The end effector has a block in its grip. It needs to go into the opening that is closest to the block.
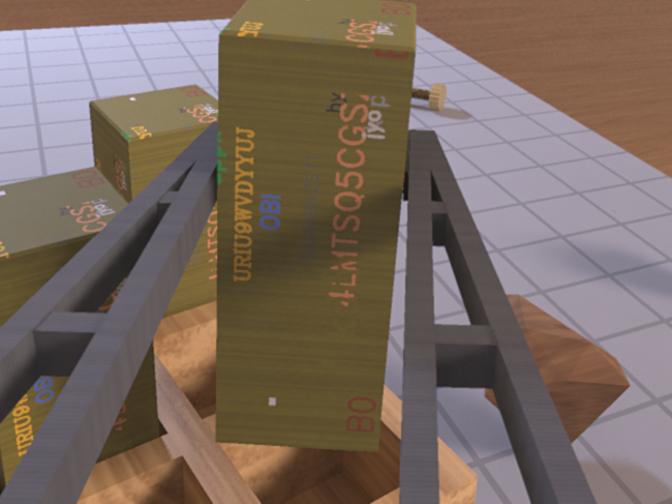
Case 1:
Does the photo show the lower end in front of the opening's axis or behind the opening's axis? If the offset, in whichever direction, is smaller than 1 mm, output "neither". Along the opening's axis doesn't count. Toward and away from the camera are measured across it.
In front
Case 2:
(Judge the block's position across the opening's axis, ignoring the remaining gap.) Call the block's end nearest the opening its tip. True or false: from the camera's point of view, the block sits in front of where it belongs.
True
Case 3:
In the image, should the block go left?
No
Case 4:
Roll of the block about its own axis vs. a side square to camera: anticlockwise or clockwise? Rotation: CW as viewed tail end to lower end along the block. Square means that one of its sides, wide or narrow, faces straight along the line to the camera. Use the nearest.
Clockwise
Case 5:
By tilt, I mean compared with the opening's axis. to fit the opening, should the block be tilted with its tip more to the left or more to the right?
right
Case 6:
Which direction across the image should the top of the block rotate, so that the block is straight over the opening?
Left
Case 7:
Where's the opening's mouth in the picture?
(322, 455)
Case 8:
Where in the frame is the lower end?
(307, 394)
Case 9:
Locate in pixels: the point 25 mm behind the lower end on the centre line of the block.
(313, 281)
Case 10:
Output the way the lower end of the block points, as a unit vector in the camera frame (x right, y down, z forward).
[-0.10, 0.93, 0.35]
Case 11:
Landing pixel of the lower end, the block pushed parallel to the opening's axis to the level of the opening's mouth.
(306, 463)
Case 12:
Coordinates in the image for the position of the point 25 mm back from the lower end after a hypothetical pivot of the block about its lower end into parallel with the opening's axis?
(309, 281)
